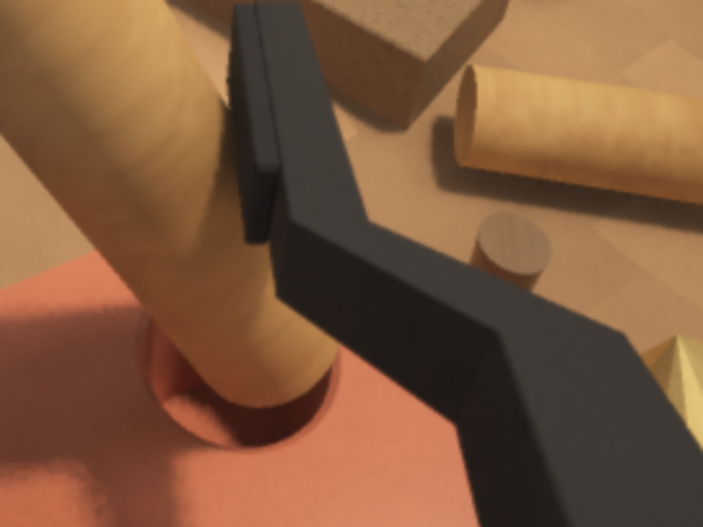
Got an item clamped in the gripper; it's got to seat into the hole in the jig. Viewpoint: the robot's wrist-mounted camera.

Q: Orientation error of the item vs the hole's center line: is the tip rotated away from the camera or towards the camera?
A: Away
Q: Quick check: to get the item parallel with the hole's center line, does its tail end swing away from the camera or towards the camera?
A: Away
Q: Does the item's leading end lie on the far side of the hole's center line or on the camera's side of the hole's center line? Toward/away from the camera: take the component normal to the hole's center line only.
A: Camera's side
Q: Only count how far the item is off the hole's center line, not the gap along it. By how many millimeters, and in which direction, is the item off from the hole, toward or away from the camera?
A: 1 mm toward the camera
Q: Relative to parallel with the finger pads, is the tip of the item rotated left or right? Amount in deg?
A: 25° right
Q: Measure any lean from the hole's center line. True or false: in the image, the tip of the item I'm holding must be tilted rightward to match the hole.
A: False
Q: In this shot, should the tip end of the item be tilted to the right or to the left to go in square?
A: It should be tilted to the left.
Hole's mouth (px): (237, 346)
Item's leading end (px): (264, 325)
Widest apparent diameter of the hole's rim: 194 px
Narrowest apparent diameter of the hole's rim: 174 px
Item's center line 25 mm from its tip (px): (192, 221)
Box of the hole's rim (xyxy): [144, 263, 332, 444]
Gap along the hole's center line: 9 mm
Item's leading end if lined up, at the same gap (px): (242, 313)
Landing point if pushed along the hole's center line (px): (259, 358)
